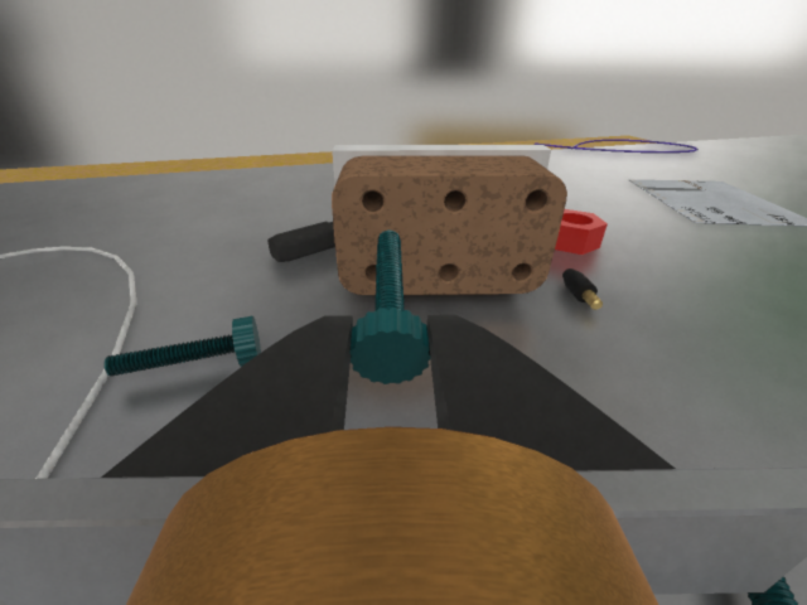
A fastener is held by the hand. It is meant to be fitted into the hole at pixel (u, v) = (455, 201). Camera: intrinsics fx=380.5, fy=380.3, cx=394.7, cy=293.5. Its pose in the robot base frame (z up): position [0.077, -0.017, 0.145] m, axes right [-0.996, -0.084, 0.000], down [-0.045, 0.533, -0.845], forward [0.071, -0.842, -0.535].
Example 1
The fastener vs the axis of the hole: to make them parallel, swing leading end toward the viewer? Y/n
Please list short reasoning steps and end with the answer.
If it were straight, the fastener would be seen about 24° from end-on
It's seen about 32° from end-on
Its back end leans 32 - 24 = 8° away from the viewer, so its leading end points toward the viewer
=> No
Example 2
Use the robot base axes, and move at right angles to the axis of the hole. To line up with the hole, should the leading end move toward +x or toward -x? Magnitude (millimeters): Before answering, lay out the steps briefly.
Move to the right ≈ 26.9 mm, along [-0.96, -0.10, 0.25]
Move away from the viewer ≈ 6.1 mm, along [-0.25, -0.03, -0.97]
x: 26.9 × -0.96 + 6.1 × -0.25 = -27.3 mm
=> 27.3 mm -x
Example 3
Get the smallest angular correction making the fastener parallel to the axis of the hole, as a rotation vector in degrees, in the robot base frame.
[8, 1, 0]
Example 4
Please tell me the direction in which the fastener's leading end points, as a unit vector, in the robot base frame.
[0.10, -0.99, 0.14]
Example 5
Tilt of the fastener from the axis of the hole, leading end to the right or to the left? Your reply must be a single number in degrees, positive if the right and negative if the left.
2
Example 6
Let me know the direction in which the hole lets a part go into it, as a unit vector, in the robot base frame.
[0.10, -0.99, 0.00]
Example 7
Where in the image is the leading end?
[389, 239]
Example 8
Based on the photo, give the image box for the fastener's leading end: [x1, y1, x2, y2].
[377, 229, 400, 249]
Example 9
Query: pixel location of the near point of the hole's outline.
[453, 191]
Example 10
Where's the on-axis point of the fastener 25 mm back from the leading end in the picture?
[389, 286]
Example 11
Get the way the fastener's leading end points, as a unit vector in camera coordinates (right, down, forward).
[-0.02, -0.65, 0.76]
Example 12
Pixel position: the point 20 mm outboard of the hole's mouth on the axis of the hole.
[463, 219]
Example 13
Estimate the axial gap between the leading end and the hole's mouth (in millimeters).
35.7
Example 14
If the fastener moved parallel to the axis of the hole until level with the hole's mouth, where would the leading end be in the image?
[388, 204]
